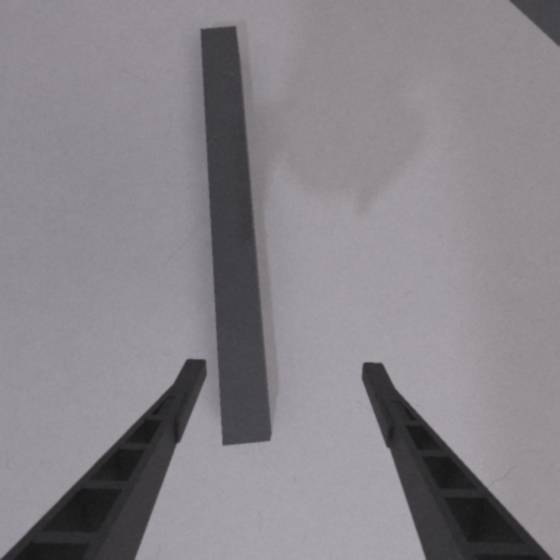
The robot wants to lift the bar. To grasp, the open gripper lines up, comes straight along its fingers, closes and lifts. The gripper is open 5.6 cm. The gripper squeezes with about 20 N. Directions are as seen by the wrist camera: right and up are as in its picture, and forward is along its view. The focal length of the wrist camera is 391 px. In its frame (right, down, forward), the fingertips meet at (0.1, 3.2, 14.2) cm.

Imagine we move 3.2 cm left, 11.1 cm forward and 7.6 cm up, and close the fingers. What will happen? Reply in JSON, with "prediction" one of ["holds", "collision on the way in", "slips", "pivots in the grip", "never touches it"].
{"prediction": "holds"}
